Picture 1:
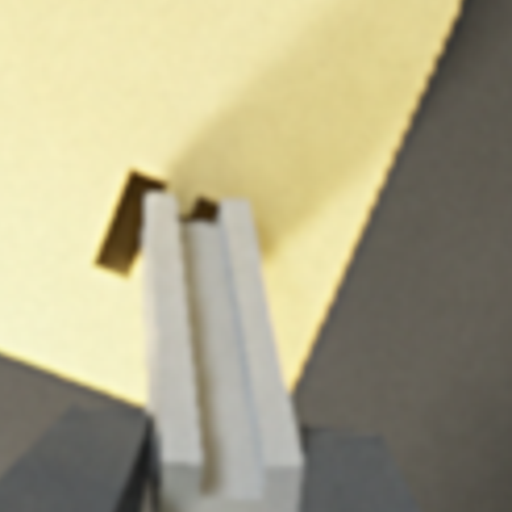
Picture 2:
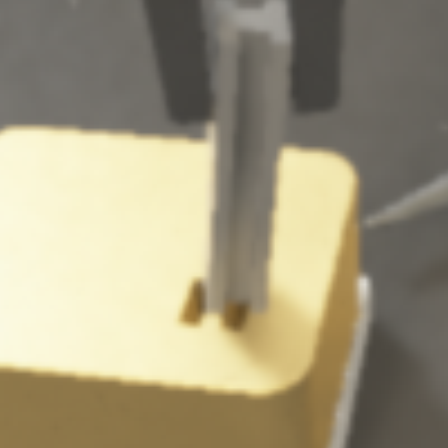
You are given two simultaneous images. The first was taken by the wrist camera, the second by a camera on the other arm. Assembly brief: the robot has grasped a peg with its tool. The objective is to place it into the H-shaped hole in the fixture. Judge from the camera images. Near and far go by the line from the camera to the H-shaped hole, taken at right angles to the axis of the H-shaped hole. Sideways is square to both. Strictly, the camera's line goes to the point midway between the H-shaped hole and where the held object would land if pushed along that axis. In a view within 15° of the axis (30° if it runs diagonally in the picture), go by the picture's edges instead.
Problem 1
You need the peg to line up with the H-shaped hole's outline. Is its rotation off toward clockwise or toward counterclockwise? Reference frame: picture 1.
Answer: It's off toward counterclockwise.
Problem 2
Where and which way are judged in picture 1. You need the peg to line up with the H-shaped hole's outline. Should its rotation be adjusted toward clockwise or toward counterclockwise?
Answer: It should be adjusted toward clockwise.
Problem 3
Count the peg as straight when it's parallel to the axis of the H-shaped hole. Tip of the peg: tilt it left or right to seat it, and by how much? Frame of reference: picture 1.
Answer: Right by 8°
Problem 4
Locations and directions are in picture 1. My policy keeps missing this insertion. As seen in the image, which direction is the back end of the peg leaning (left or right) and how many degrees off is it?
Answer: Right, 8 degrees
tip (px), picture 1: [194, 243]
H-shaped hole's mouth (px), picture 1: [163, 238]
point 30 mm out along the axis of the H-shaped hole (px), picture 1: [128, 332]
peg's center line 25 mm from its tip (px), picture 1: [205, 337]
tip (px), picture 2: [235, 291]
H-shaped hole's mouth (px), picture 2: [216, 303]
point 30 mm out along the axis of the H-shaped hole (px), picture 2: [197, 180]
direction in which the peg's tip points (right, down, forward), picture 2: [-0.11, 0.63, 0.77]
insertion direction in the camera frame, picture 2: [0.03, 0.66, 0.75]
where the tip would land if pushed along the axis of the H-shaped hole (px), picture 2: [236, 299]
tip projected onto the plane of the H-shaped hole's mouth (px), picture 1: [196, 238]
